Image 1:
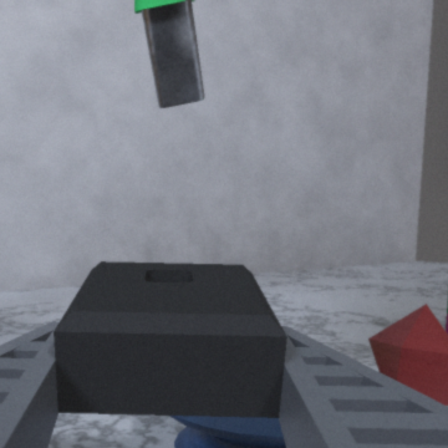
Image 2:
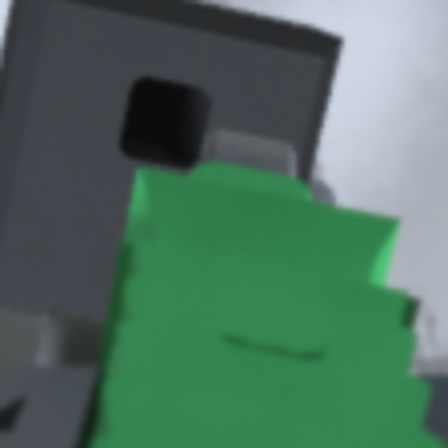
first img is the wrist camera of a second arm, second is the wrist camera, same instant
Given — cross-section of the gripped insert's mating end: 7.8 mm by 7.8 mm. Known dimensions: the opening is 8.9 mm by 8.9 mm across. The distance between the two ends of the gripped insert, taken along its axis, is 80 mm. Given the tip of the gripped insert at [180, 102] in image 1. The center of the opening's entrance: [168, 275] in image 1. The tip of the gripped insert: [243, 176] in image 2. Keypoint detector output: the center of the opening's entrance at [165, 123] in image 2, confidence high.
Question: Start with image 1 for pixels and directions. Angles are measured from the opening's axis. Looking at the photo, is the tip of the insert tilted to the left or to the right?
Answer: To the right.
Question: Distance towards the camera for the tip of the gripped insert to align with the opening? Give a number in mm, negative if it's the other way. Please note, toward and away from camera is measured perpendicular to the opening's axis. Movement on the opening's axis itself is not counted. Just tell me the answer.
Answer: +0.3
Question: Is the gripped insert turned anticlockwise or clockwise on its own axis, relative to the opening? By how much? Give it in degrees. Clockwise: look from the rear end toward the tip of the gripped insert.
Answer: 3 degrees anticlockwise
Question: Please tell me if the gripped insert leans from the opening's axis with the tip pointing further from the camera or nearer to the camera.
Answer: Further
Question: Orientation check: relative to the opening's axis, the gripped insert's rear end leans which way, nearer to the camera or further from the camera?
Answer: Nearer
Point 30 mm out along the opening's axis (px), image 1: [172, 106]
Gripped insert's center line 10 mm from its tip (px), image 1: [170, 37]
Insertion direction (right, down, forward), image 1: [-0.02, 0.95, 0.32]
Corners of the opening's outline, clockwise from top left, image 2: [133, 73], [215, 90], [196, 172], [115, 156]
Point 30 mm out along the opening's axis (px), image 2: [225, 175]
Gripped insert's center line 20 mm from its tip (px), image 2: [241, 254]
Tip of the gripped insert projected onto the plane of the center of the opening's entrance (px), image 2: [179, 123]
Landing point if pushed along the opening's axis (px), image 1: [176, 275]
